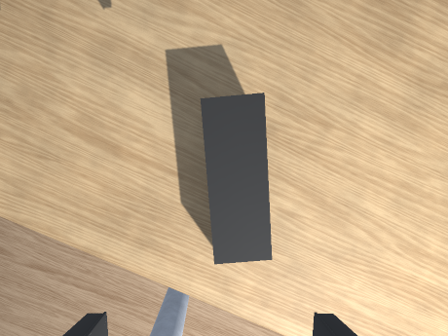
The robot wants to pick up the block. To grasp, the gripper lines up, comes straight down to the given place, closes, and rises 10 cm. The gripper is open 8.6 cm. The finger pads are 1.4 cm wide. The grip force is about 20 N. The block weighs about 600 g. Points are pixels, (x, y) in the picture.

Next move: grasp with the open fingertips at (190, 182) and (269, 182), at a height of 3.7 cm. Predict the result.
It's held firmly, and lifts cleanly.
